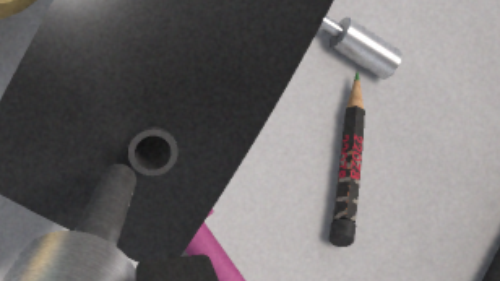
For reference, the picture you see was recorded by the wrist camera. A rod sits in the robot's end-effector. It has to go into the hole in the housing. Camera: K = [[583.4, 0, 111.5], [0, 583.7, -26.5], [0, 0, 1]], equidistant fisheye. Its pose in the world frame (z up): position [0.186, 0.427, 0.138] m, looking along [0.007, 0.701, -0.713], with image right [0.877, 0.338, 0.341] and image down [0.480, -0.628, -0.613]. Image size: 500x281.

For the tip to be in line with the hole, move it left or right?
right
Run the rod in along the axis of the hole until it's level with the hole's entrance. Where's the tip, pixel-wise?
[119, 173]
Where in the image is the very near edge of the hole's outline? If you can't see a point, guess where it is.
[151, 135]
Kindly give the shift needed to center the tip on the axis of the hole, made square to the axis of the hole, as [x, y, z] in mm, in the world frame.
[3.8, 4.8, 5.1]
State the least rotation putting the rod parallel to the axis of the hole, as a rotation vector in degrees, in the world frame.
[-2, 5, 6]
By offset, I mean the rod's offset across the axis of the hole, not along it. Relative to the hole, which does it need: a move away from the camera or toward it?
toward
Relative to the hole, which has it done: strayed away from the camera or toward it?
away
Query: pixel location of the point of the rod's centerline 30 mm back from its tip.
[91, 248]
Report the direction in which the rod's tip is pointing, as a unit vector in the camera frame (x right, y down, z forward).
[0.15, -0.01, 0.99]
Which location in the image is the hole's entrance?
[153, 152]
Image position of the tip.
[119, 179]
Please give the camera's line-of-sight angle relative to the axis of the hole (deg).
20°
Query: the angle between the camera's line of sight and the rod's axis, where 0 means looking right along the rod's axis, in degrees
22°
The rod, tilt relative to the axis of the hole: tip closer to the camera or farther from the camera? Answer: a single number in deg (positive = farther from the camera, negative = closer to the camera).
2
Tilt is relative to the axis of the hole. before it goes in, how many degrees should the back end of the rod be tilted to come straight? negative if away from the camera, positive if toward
-2°
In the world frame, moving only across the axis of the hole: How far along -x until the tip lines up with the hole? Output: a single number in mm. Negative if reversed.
-3.8
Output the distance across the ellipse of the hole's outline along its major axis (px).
37 px
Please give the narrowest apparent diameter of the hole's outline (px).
34 px
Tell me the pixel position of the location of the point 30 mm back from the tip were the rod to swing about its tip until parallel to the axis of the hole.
[119, 255]
